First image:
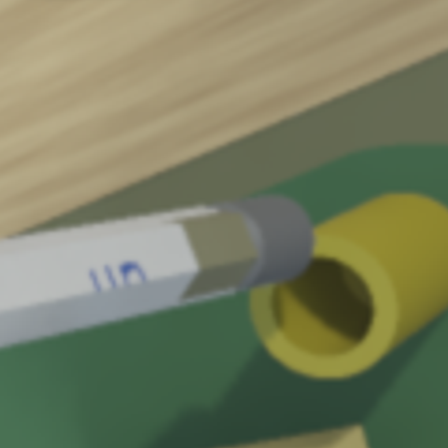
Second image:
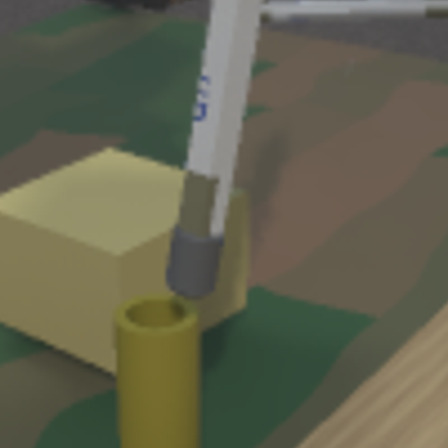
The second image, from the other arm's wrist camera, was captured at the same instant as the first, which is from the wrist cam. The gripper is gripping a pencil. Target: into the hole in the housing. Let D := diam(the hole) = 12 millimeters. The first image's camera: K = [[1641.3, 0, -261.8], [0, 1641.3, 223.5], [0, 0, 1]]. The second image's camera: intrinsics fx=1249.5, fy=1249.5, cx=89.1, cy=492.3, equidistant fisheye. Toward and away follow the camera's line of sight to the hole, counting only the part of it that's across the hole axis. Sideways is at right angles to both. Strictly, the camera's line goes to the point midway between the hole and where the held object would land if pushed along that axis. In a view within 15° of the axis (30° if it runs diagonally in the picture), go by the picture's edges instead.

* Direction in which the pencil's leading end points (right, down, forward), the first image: [0.73, -0.09, 0.68]
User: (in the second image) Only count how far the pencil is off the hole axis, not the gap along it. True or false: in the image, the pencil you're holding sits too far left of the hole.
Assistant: False
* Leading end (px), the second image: [189, 288]
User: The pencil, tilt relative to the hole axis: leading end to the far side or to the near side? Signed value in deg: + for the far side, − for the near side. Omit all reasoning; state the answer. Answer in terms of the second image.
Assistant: -2
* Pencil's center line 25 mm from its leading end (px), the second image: [210, 166]
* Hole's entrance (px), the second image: [156, 313]
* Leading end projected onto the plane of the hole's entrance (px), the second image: [189, 330]
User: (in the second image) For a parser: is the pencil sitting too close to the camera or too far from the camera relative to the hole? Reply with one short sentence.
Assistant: It is too close to the camera.
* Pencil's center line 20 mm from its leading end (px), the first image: [181, 256]
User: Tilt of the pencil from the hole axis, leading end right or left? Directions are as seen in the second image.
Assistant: Left
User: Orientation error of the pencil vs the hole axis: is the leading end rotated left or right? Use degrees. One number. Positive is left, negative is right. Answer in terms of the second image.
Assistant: +10
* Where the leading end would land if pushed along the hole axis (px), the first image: [305, 224]
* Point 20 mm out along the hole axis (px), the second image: [153, 222]
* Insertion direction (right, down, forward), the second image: [0.06, 0.80, 0.60]
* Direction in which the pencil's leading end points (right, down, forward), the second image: [-0.12, 0.81, 0.57]
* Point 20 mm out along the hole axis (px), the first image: [261, 342]
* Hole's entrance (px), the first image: [321, 306]
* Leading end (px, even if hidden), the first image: [278, 237]
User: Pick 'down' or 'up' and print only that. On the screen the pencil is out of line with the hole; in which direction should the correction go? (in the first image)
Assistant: down
